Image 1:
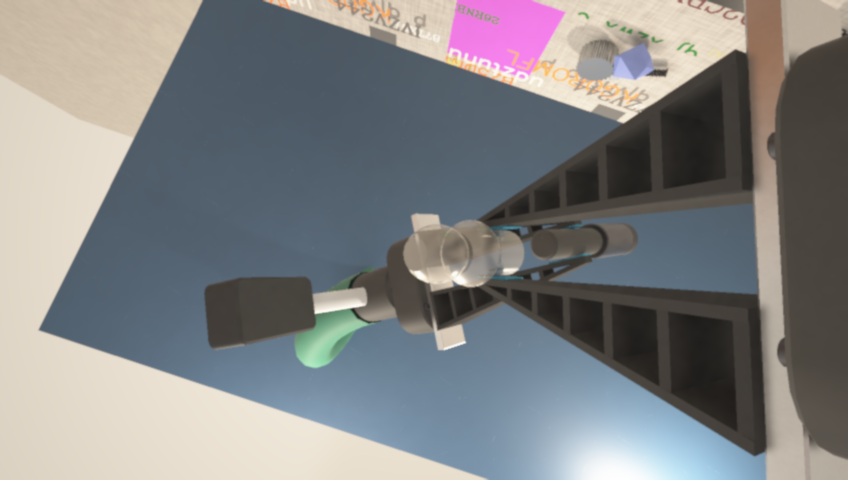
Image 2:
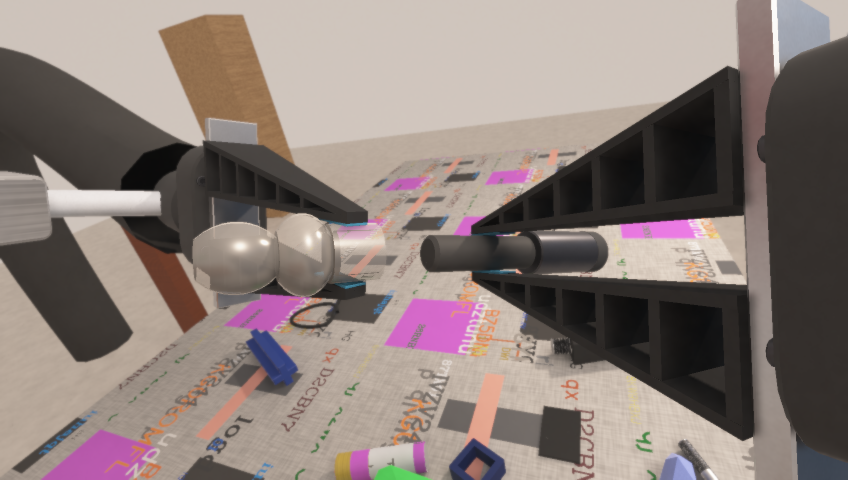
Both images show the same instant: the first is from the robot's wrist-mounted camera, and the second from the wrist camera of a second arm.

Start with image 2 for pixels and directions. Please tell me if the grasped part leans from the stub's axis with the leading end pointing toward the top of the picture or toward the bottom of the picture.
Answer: up
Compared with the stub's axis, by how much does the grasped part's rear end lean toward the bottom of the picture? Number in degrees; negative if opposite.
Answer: 2
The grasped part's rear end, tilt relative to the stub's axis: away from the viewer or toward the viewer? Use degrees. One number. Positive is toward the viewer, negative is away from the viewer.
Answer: -2
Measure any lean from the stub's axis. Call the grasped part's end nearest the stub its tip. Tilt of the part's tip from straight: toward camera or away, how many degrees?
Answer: Toward, 2°
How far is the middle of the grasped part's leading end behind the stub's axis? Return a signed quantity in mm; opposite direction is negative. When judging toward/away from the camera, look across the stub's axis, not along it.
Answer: -5
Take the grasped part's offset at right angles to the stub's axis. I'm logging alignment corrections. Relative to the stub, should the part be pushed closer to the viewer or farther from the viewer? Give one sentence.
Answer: It should be pushed farther from the viewer.
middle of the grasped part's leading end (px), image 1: (505, 252)
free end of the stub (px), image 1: (542, 245)
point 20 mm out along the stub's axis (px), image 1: (517, 247)
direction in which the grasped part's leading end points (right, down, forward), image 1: [0.72, 0.01, 0.69]
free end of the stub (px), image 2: (427, 253)
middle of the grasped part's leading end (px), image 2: (376, 251)
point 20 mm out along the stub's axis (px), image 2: (378, 254)
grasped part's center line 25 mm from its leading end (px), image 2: (300, 255)
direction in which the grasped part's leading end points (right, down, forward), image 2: [0.89, -0.03, 0.45]
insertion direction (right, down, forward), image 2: [0.88, 0.01, 0.48]
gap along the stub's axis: 23 mm
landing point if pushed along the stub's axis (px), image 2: (433, 250)
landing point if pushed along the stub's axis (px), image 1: (533, 250)
